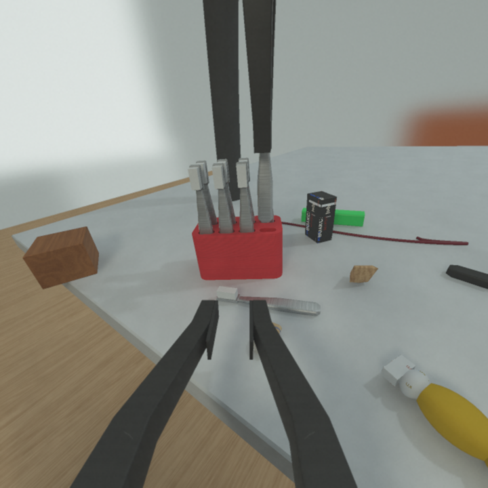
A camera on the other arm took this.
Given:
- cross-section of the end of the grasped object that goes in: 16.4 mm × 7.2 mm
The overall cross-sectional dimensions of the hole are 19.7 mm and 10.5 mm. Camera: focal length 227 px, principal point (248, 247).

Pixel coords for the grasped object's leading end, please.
(265, 222)
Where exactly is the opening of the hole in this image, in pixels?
(267, 229)
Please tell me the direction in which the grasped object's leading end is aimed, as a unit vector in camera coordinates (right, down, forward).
[0.05, 0.87, 0.48]
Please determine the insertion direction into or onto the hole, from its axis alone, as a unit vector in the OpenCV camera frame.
[0.07, 0.87, 0.48]
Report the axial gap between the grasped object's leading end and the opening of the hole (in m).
0.011 m
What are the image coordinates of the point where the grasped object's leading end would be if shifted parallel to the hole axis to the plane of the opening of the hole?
(265, 231)
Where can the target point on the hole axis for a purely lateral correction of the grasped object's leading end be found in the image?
(267, 220)
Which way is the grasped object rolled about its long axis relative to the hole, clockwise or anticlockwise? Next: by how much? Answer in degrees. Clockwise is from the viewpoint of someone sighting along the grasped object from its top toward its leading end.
Can't tell exactly from this view: somewhere between 27.0° clockwise and 5.0° anticlockwise. A closer look or another angle would help.
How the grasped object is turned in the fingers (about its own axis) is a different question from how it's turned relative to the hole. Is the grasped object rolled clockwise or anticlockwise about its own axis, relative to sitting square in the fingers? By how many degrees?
Can't tell exactly from this view: probably between 16.0° clockwise and 17.0° anticlockwise. I'd look again from closer, or from another side.
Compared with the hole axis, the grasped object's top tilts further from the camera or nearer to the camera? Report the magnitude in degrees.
further, 0.1°
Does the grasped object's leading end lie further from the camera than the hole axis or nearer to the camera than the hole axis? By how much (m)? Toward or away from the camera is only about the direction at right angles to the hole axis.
Can't tell exactly from this view: probably between 0.013 m nearer and 0.001 m nearer. I'd look again from closer, or from another side.
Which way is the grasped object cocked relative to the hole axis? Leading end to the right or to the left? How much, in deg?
left, 1.1°
